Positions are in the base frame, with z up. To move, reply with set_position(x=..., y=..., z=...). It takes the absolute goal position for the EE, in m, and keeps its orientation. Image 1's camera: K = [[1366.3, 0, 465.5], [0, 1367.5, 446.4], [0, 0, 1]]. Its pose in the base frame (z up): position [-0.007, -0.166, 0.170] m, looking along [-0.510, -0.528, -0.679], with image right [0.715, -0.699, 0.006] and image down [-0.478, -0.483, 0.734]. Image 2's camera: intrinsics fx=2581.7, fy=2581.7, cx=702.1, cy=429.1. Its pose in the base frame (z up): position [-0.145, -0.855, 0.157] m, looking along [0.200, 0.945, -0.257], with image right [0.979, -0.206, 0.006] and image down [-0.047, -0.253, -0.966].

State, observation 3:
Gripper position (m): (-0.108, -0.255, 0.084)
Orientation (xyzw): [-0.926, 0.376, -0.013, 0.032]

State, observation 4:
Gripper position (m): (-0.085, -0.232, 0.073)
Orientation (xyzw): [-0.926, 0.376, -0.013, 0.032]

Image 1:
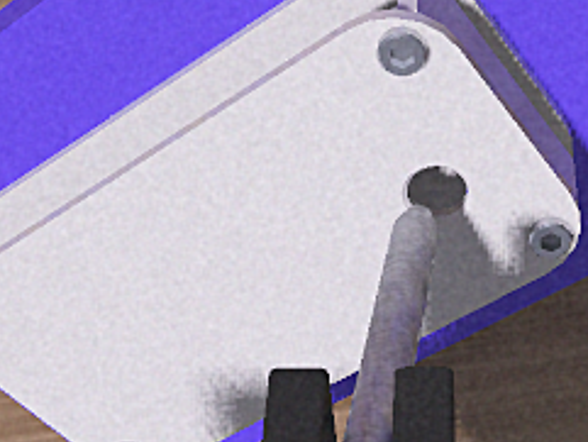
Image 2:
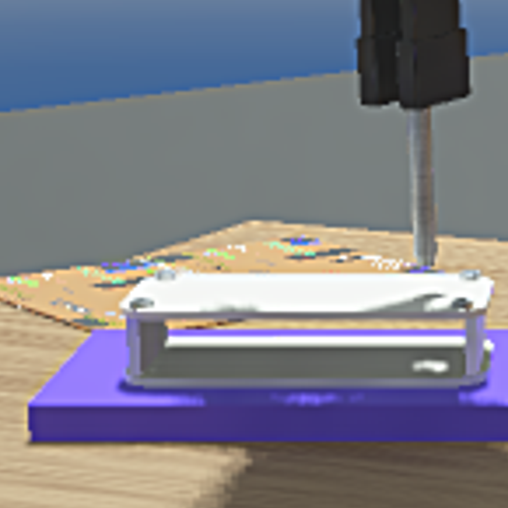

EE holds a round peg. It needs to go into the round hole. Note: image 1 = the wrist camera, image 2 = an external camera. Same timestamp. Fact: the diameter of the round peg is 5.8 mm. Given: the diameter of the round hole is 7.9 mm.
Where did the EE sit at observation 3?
(-0.108, -0.255, 0.084)

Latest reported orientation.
[-0.926, 0.376, -0.013, 0.032]

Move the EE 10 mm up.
set_position(x=-0.085, y=-0.232, z=0.083)
